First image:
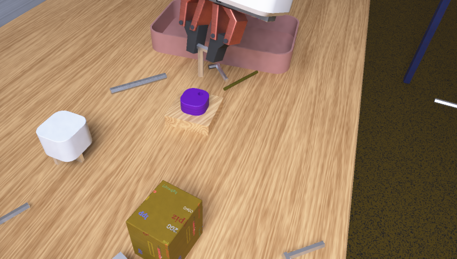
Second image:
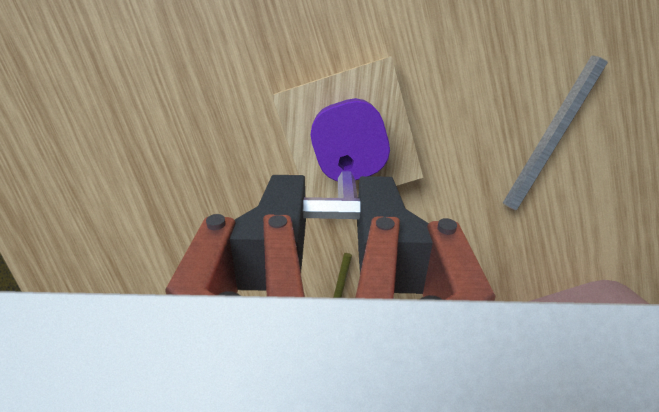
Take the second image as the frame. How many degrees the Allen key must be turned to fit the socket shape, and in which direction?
18° counterclockwise
